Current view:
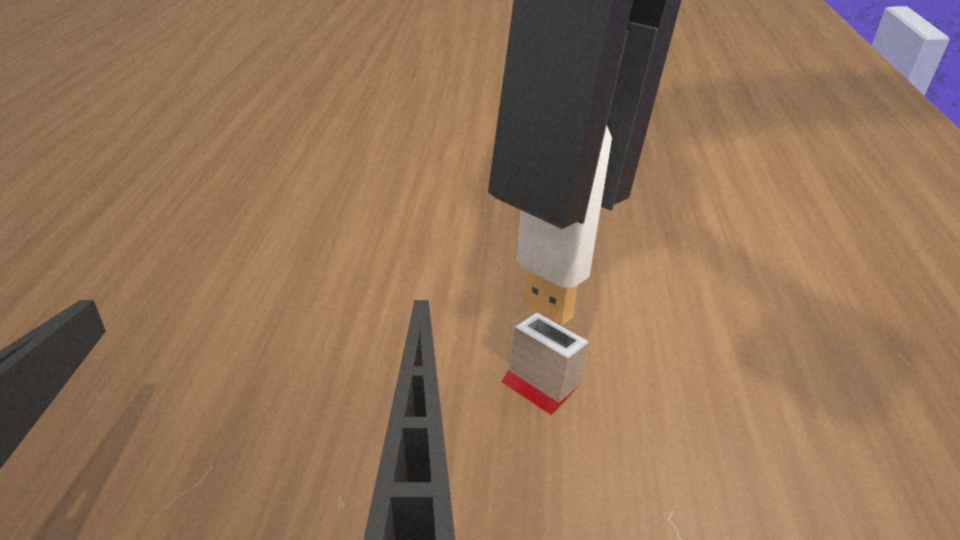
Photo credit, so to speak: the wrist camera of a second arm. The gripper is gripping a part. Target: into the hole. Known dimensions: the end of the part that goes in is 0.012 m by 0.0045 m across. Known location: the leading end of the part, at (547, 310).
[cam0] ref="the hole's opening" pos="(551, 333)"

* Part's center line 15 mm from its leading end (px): (553, 258)
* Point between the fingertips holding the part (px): (559, 200)
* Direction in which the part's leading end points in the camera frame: [-0.03, 0.83, 0.55]
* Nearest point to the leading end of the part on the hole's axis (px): (556, 305)
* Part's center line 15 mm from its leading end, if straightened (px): (556, 257)
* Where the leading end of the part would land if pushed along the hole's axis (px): (542, 338)
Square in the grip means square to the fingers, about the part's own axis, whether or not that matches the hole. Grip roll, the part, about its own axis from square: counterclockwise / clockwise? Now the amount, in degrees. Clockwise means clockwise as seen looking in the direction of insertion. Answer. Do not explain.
1.8 degrees clockwise
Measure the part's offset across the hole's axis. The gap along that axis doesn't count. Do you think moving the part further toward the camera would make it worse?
Yes
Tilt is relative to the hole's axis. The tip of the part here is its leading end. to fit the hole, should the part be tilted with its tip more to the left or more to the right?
left
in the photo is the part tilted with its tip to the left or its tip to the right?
right
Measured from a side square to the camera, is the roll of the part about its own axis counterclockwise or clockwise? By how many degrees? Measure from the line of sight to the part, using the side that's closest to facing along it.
34.4 degrees clockwise
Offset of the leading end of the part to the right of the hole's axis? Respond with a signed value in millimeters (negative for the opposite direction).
-2.0
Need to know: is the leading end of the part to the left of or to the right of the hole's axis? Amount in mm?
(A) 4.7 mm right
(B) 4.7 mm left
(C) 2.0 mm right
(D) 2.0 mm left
D
